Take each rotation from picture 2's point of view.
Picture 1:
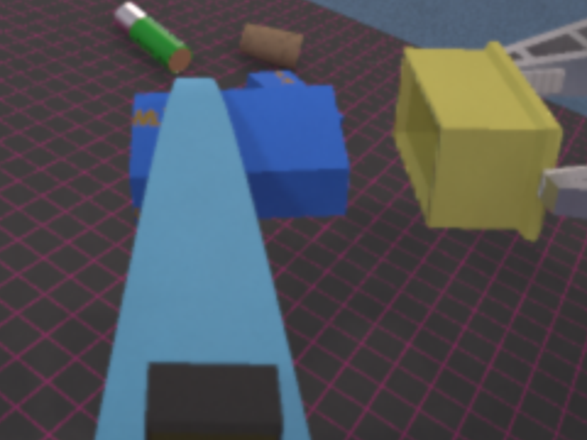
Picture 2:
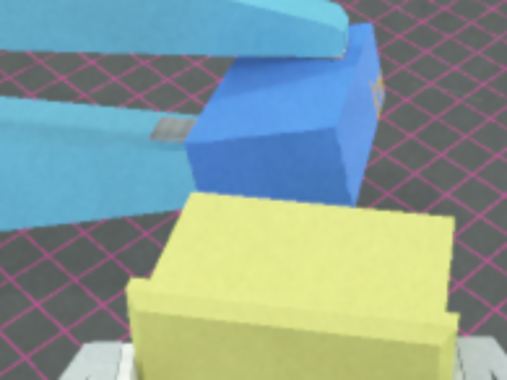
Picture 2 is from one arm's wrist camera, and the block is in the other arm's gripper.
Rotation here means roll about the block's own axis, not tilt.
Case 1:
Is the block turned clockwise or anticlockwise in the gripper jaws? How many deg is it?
11° anticlockwise
